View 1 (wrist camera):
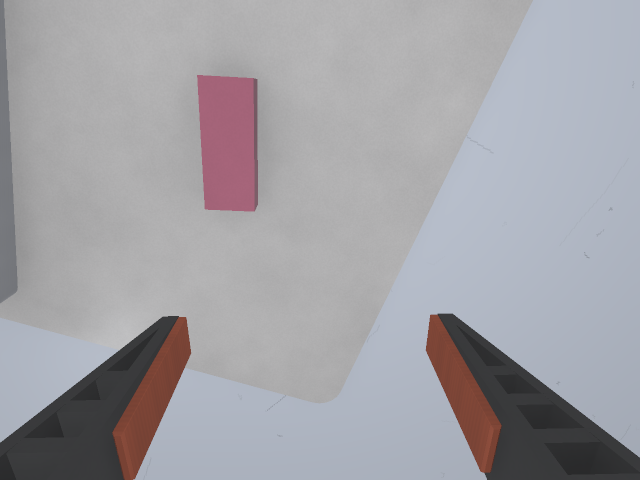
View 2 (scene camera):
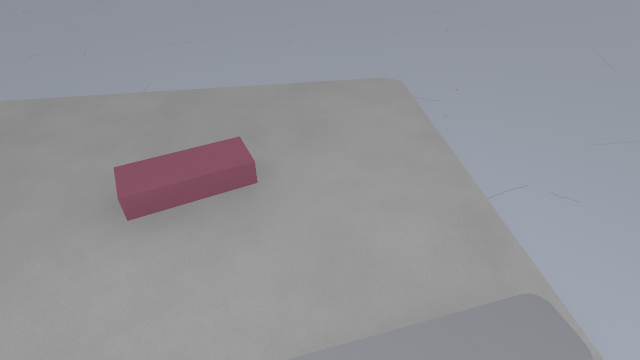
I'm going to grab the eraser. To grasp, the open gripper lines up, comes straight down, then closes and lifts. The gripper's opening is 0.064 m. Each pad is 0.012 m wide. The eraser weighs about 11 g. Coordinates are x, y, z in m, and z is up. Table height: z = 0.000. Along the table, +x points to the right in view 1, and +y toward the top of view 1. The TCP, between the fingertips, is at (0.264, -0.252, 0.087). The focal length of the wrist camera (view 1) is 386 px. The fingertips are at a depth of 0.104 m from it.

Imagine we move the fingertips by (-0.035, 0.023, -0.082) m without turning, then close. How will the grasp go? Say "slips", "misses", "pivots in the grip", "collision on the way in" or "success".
success

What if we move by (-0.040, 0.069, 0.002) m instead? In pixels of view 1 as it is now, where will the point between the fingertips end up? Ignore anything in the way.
(102, 46)
